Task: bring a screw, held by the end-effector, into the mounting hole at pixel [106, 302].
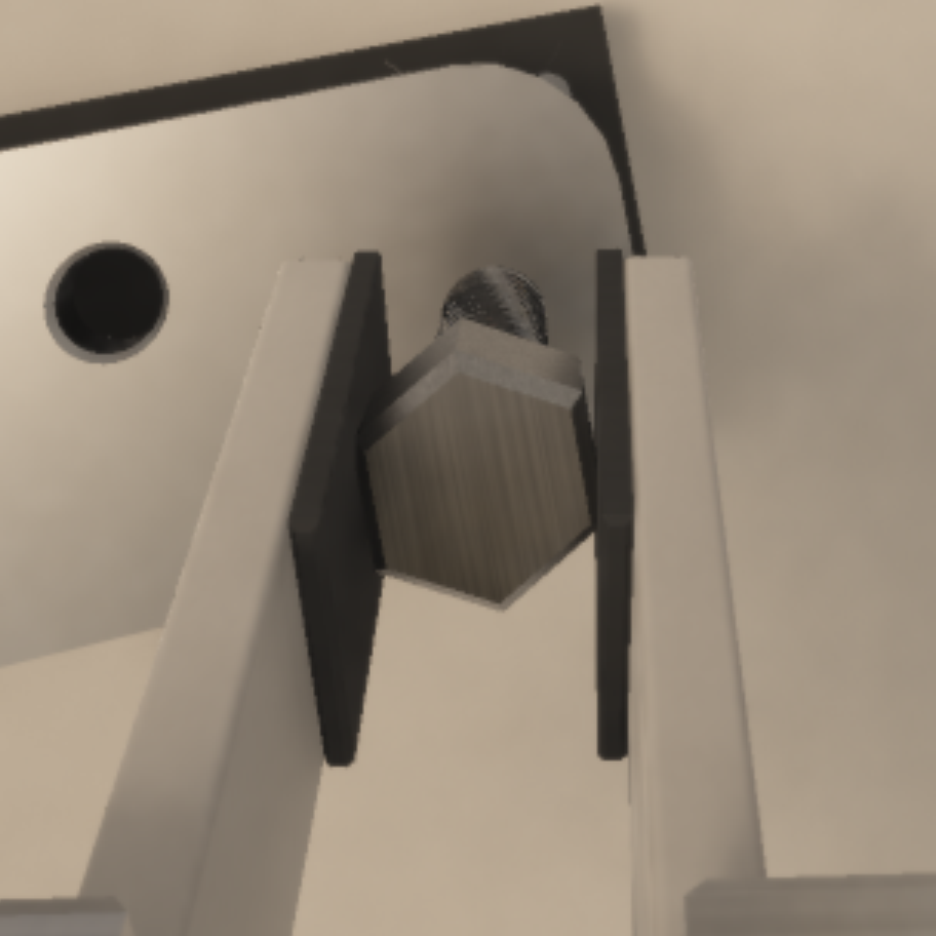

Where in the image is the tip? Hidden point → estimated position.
(493, 316)

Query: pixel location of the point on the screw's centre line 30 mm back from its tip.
(481, 464)

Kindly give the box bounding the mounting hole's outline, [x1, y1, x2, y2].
[51, 249, 161, 356]

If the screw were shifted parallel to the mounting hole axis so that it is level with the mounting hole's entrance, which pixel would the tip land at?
(491, 285)

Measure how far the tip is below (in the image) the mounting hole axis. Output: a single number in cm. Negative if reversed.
-0.06

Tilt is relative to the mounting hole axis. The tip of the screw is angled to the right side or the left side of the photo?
It is angled to the right side.

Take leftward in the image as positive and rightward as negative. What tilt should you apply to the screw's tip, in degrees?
3°

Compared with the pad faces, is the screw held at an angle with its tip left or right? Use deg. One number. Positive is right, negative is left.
-2

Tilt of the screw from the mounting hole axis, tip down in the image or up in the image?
up

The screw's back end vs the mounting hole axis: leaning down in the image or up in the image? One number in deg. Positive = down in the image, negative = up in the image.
5
